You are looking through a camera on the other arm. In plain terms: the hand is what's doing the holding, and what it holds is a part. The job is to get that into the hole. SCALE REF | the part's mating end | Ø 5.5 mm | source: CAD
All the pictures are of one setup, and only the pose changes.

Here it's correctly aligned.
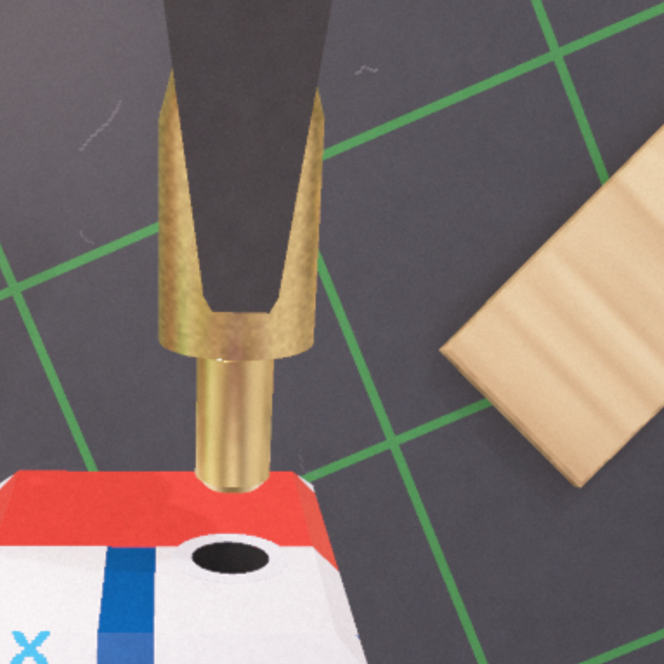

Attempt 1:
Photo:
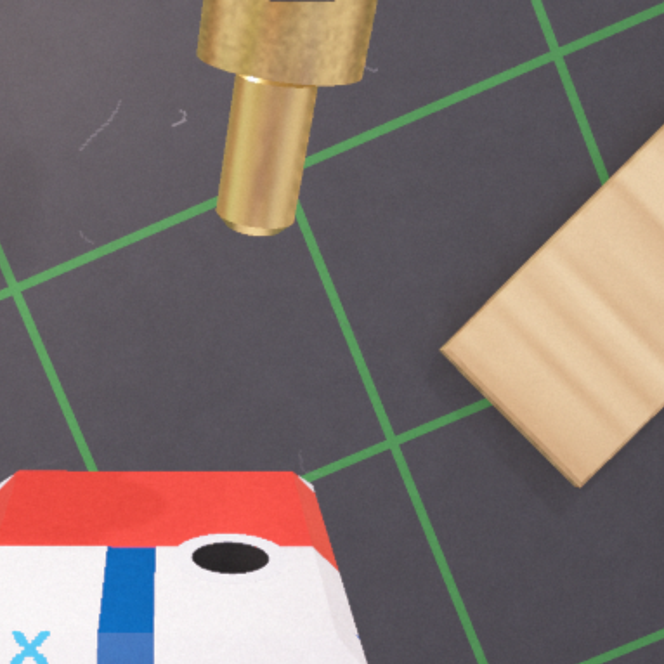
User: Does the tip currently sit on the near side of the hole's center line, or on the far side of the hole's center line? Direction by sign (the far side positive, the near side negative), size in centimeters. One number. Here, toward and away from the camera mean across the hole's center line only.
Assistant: 0.2

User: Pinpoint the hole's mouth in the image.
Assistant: (230, 557)

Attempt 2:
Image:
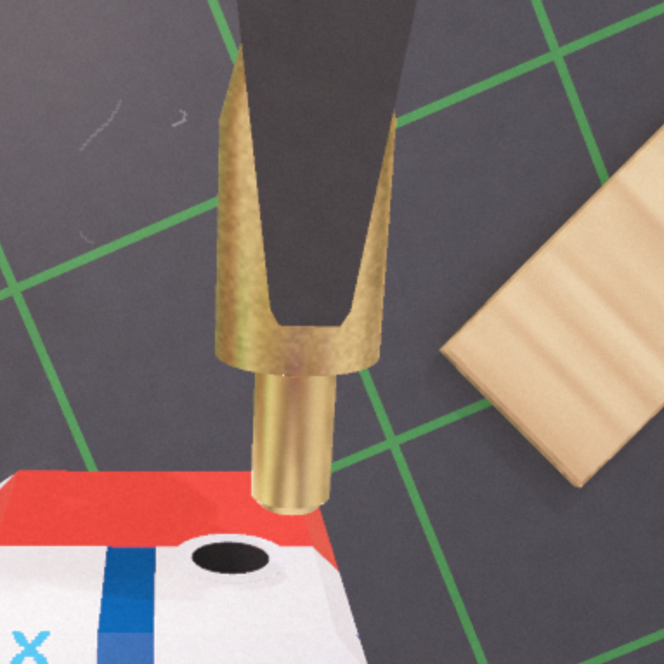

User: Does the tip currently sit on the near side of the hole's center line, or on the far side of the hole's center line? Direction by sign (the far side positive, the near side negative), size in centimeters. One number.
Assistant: -0.4

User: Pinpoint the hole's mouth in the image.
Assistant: (230, 557)

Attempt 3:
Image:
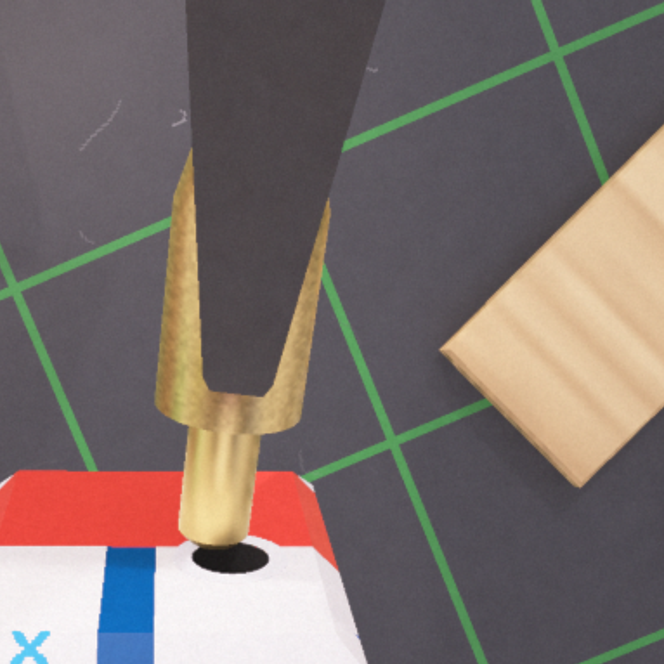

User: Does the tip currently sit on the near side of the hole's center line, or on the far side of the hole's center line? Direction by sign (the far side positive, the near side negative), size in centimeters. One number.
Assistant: 0.3

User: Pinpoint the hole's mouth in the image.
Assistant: (230, 557)

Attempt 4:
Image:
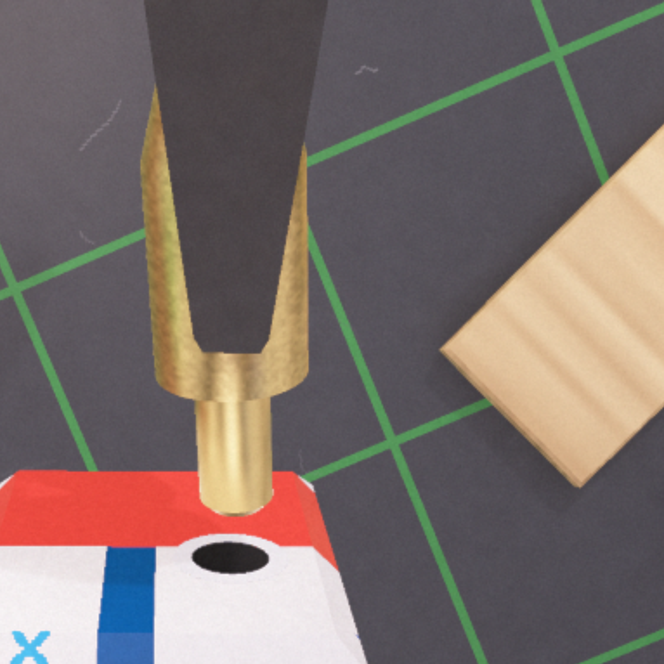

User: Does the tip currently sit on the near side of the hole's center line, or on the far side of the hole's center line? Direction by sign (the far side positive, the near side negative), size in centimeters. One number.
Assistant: 0.1

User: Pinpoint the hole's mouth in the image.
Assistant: (230, 557)

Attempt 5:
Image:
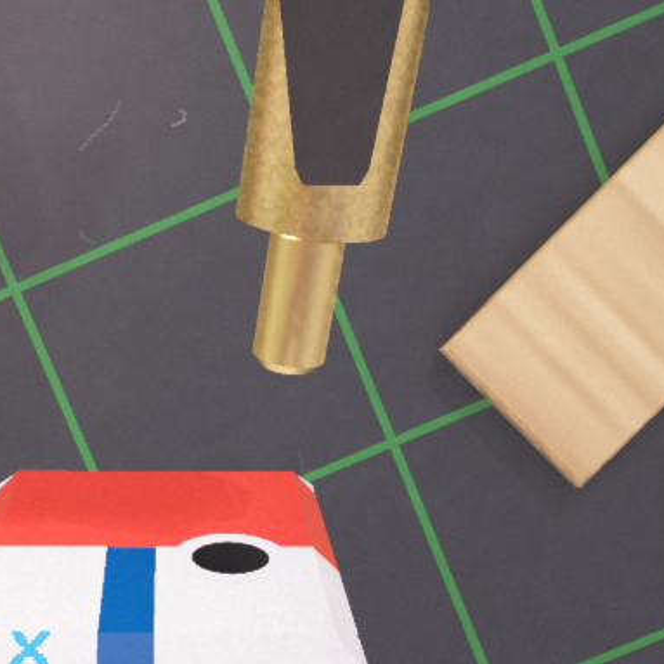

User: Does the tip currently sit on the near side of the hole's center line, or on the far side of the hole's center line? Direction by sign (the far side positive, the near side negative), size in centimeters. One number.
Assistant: 0.6

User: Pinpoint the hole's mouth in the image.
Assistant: (230, 557)

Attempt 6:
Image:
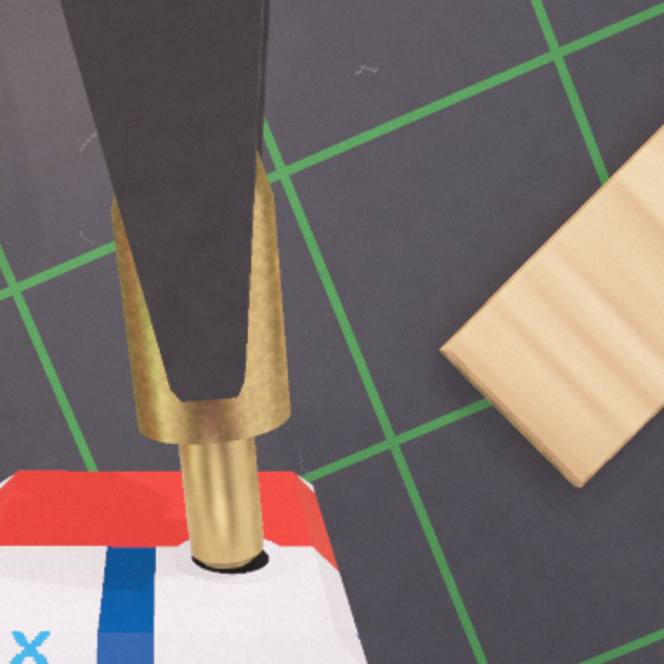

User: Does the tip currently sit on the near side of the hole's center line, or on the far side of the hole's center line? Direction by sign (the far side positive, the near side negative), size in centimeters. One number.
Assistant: -0.2

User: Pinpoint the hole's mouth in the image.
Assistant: (230, 557)

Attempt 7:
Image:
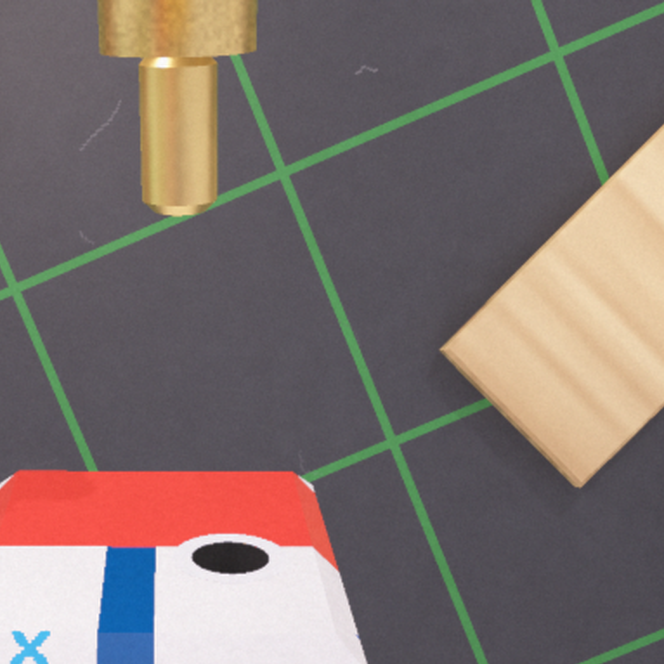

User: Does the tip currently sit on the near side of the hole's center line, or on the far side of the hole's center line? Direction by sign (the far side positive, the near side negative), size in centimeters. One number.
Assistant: 0.6

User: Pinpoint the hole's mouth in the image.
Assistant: (230, 557)
